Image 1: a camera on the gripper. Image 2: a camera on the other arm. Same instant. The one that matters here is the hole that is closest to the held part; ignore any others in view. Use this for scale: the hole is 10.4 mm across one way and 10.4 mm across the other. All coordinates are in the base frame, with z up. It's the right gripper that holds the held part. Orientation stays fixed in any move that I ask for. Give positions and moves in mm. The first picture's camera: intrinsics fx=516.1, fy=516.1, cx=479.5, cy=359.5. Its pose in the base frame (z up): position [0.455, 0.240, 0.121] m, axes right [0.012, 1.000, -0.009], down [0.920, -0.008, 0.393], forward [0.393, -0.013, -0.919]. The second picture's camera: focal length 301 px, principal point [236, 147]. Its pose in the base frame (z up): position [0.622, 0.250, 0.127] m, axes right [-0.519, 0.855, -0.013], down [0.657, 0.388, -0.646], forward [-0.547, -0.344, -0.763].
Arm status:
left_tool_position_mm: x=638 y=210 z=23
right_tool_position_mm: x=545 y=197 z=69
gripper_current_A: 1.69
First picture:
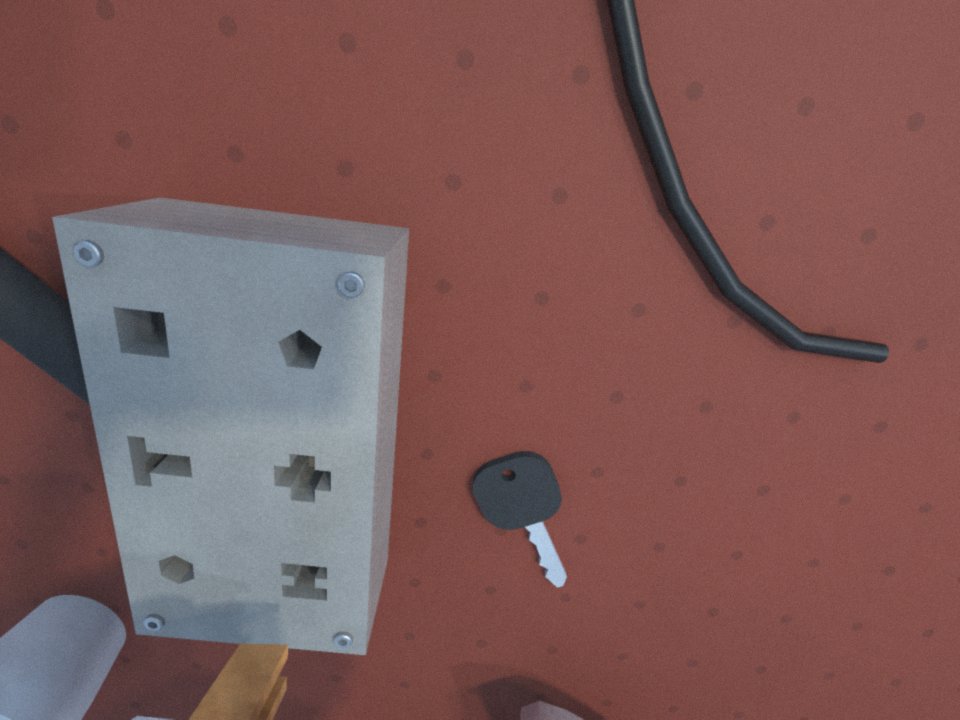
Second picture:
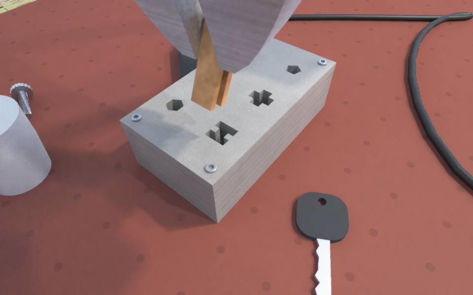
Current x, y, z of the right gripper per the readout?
x=545 y=197 z=69
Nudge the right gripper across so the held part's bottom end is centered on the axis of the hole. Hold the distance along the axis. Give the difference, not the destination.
x=-3 y=3 z=0
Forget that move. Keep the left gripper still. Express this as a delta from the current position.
x=0 y=0 z=0
